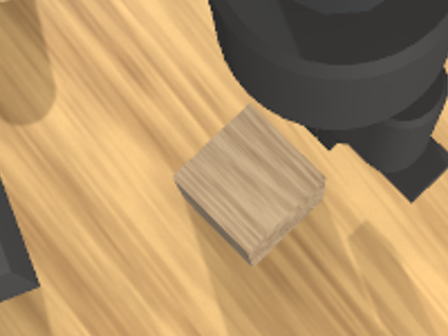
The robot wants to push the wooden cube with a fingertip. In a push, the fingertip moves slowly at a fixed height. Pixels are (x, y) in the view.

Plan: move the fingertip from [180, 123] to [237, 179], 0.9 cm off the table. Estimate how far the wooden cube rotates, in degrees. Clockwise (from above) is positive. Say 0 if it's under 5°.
0
